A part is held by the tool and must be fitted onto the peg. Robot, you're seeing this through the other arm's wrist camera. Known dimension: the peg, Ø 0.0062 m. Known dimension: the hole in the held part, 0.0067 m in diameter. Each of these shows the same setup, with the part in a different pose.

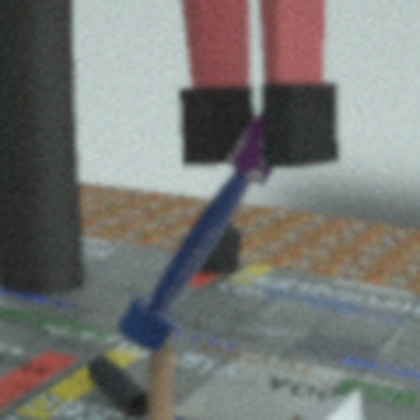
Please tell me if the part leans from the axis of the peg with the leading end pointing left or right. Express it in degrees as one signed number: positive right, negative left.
-30

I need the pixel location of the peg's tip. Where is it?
(162, 348)

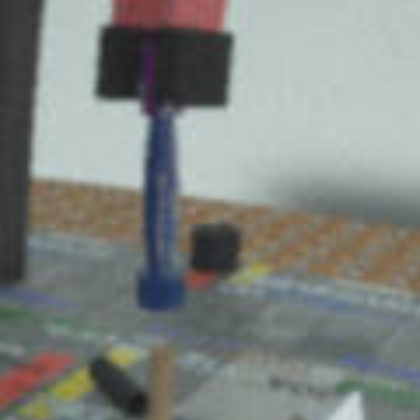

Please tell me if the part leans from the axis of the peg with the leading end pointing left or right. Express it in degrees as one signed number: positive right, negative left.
2

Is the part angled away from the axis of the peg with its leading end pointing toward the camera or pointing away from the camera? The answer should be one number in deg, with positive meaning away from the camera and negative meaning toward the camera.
-1

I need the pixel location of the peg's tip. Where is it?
(162, 348)

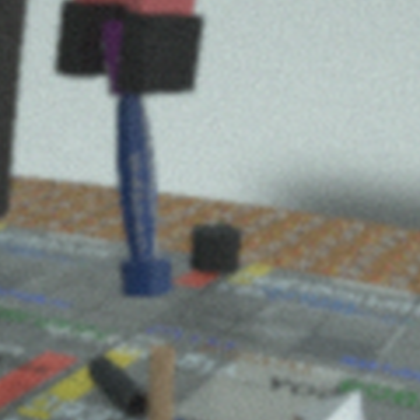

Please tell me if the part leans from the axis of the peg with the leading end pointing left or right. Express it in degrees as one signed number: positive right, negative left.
7

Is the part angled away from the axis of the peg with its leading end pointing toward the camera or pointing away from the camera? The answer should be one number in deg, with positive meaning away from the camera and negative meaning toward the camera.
-6

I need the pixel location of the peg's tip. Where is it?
(162, 348)

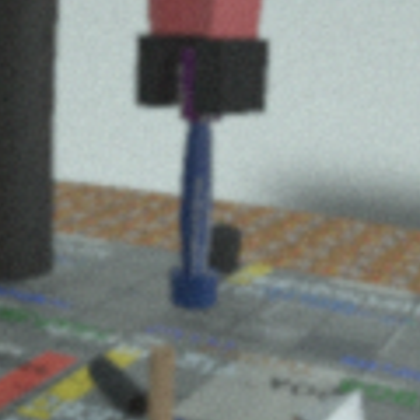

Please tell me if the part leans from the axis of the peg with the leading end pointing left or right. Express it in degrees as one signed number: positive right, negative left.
0

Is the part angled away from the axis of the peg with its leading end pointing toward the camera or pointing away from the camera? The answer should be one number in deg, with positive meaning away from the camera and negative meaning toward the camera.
1

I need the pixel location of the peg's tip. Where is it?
(162, 348)

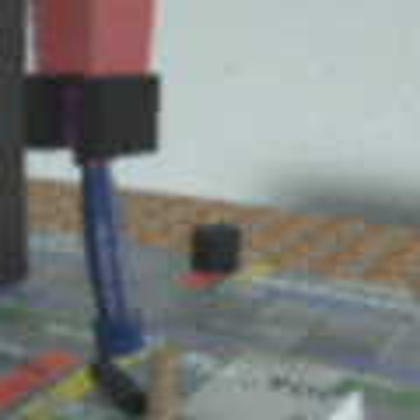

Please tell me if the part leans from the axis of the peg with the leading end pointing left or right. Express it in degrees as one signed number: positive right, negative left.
8

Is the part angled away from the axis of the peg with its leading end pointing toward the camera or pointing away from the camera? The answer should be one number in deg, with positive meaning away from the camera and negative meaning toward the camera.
2

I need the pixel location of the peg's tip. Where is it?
(162, 348)

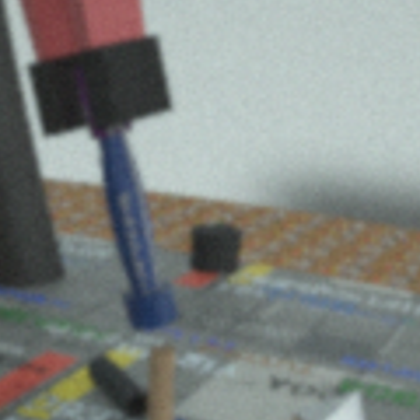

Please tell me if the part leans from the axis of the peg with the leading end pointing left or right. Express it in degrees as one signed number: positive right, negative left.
14

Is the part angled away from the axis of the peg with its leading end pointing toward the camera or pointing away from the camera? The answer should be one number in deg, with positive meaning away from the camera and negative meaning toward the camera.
-2

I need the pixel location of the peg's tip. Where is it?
(162, 348)

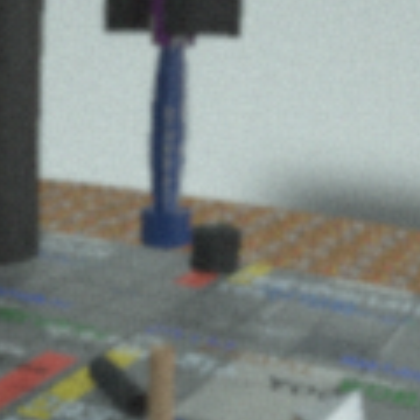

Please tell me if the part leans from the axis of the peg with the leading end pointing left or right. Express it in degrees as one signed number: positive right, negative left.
0

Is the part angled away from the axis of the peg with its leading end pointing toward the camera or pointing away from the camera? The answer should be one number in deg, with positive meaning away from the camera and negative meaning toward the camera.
0

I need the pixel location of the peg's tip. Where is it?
(162, 348)

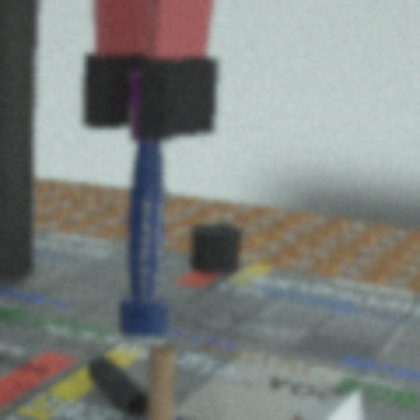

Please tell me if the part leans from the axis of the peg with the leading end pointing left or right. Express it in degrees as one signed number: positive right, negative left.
0

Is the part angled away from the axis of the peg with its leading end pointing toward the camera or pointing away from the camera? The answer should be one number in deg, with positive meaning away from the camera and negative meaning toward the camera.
-6

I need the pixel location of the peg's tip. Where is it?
(162, 348)
